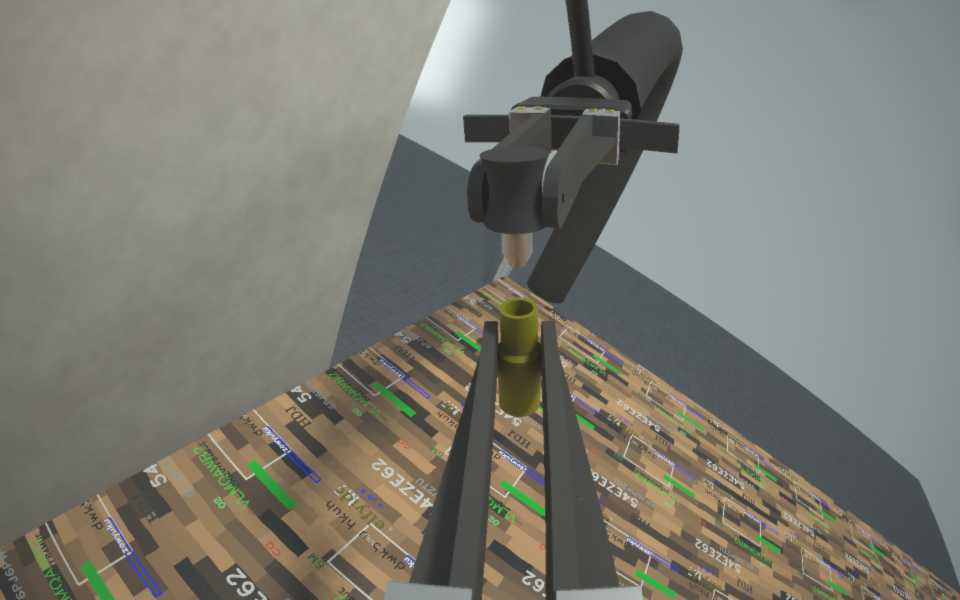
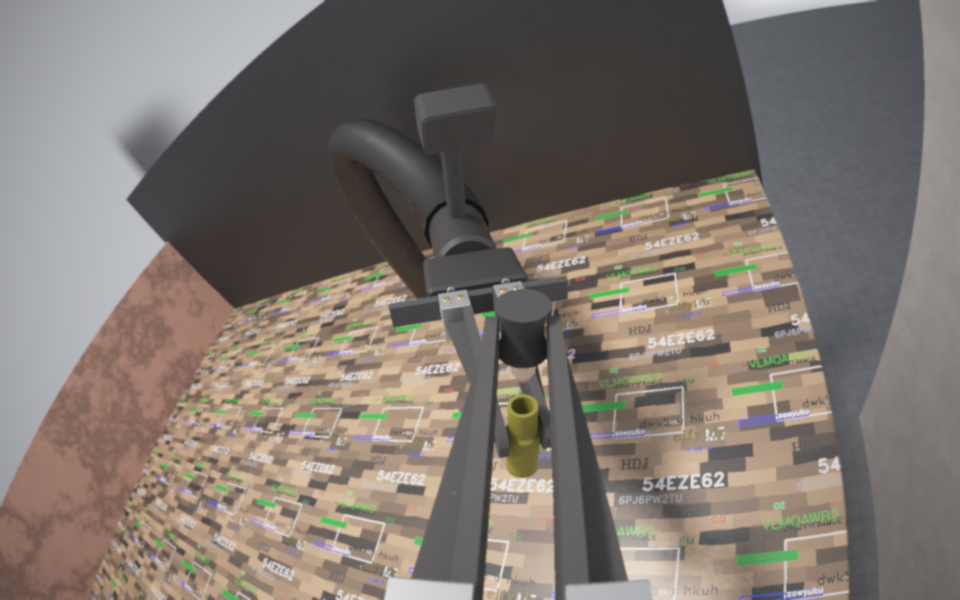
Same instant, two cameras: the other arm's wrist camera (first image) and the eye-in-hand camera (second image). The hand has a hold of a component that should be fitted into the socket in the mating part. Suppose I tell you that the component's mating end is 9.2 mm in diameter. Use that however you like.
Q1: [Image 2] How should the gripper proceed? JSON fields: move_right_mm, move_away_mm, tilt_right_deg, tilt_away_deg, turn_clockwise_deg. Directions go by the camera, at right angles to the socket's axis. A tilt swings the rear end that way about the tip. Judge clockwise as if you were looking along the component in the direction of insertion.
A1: {"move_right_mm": -0.1, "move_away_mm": -0.1, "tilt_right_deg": 0, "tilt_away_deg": 0, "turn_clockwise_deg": 0}
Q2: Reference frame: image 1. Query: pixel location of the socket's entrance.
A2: [518, 307]
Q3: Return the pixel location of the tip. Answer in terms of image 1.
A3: [517, 264]
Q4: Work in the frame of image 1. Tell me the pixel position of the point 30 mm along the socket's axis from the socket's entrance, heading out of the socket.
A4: [516, 221]
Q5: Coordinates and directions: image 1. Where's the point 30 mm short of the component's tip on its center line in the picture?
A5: [514, 168]
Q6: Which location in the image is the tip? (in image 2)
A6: [522, 378]
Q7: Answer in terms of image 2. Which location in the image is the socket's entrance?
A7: [522, 405]
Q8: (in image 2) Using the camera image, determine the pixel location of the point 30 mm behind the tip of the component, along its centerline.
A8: [522, 315]
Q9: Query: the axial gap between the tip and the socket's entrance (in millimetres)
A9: 15.8 mm
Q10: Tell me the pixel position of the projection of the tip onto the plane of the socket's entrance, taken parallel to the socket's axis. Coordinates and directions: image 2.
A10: [522, 405]
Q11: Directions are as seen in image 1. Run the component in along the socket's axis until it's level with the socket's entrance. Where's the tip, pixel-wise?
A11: [518, 307]
